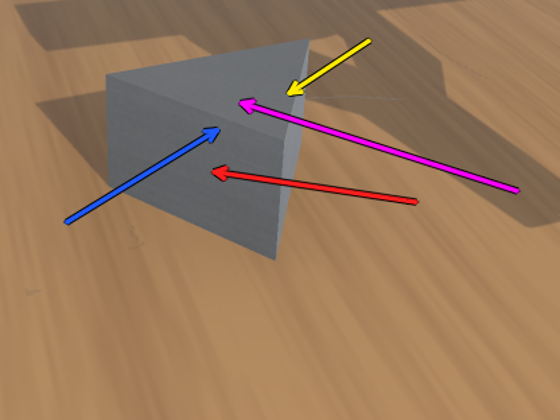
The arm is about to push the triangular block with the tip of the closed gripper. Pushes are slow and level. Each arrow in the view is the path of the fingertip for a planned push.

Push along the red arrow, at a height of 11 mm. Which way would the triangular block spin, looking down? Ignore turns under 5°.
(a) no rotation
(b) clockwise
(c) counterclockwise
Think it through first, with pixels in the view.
The push goes from [415, 201] to [214, 171].
In the view, it goes mostly left.
The center of mass is at [231, 138].
The push's line passes below the center of mass.
Pushing left, below the center of mass, turns it clockwise.
Answer: b
